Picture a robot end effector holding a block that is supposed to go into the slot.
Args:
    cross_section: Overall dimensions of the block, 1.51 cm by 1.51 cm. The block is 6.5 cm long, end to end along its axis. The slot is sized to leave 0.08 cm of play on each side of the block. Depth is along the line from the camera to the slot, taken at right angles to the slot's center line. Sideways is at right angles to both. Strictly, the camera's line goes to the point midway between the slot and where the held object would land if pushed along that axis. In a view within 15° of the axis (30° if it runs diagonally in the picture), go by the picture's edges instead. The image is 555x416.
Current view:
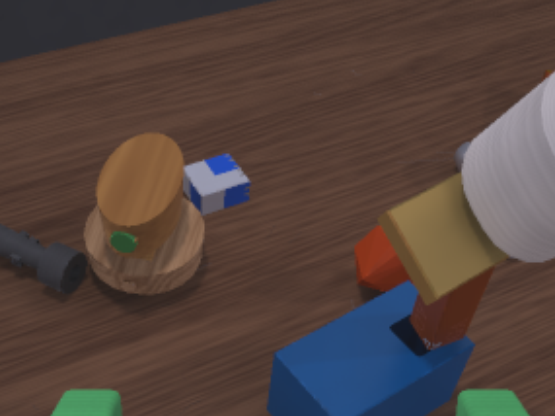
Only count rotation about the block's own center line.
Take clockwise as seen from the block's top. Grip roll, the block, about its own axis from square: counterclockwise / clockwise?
clockwise

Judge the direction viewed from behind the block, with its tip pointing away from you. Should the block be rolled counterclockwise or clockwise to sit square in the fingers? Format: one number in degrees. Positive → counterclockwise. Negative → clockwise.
+12

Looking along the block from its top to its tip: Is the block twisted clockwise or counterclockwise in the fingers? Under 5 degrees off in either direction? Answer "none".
clockwise

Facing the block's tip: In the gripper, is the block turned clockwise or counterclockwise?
counterclockwise
